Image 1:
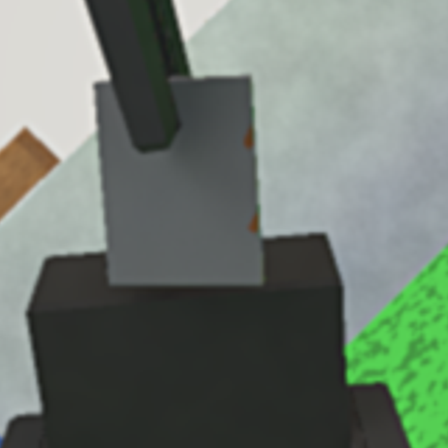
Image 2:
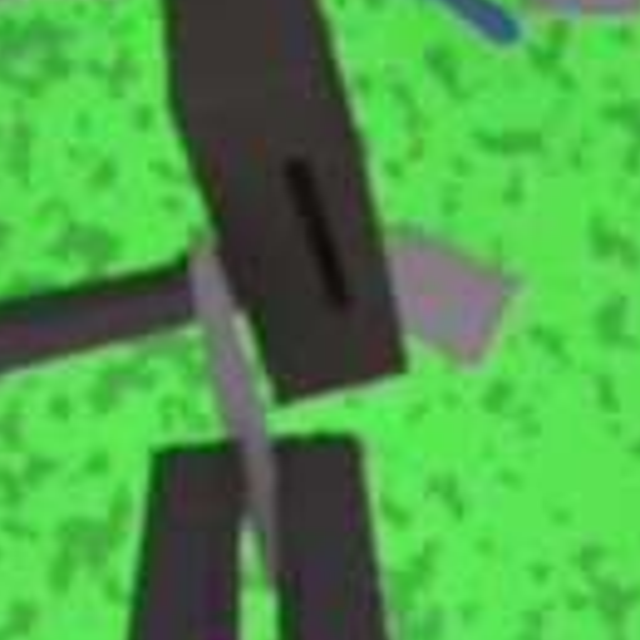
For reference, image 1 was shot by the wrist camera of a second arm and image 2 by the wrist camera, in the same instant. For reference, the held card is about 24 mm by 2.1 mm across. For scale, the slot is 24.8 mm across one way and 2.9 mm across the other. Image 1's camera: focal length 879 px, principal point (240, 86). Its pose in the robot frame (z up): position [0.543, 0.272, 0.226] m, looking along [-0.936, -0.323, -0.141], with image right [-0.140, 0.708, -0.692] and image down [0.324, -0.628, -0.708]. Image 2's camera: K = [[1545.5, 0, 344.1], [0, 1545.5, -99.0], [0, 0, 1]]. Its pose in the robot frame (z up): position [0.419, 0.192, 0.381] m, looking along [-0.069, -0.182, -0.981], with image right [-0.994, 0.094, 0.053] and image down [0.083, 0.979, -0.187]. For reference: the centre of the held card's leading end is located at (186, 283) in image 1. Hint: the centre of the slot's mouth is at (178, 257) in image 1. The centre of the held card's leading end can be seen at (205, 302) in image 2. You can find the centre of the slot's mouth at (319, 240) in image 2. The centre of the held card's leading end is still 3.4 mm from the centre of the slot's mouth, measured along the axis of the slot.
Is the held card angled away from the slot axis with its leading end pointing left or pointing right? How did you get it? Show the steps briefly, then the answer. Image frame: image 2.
Leading end at (205, 302)
30 mm back along its center line: (264, 499)
If it were straight, that would be at (217, 511)
The difference has a component of 48.1 px right
At about 9.85 px/mm, that's 48.1 / 9.85 = 4.9 mm
Its rear end leans asin(4.9 / 30) = 9° that way, so its leading end points left
=> left
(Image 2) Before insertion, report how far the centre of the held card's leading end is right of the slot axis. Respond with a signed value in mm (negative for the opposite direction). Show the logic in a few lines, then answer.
Leading end at (205, 302), slot at (319, 240)
Gap along the axis ≈ 3.4 mm
Pushed straight in, it lands at (203, 282)
Its miss has a component of 120.0 px left
Scale that way ≈ 8.34 px/mm
Offset = 120.0 / 8.34 = 14.4 mm
=> -14.4
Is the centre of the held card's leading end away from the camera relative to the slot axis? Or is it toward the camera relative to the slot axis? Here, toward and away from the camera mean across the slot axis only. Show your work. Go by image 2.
Image 2: leading end at (205, 302), slot at (319, 240)
Image 1: leading end at (186, 283), slot at (178, 257)
Let g be the gap along the axis, d the offset away from image 2's camera, and s the offset to the right in image 2
s ≈ -14.4 mm
In image 2 it looks 4.9 mm out along the axis: 0.67 g + 0.74 d + 0.04 s = 4.9
In image 1 it looks -4.0 mm out along the axis: 0.88 g - 0.11 d + 0.45 s = -4.0
Solving: g = 3.4 mm, d = 4.4 mm
=> away
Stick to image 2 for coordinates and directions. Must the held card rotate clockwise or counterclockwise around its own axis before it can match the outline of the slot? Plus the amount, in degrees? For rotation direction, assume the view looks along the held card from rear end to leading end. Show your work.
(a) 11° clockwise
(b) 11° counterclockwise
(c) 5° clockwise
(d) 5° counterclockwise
Across its leading end, its midline runs from (196, 304) to (213, 300)
Matched to the slot, that would run from (196, 305) to (213, 298)
So it's rolled about 11° clockwise
=> b
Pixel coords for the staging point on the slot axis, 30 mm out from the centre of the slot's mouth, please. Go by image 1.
(161, 91)
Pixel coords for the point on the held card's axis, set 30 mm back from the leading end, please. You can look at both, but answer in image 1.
(172, 91)
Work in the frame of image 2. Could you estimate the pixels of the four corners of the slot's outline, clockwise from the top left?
(282, 165), (306, 159), (354, 309), (332, 315)
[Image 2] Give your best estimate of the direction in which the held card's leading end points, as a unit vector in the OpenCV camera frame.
[-0.28, -0.45, 0.85]
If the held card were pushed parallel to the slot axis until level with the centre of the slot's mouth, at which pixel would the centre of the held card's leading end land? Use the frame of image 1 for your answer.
(188, 302)
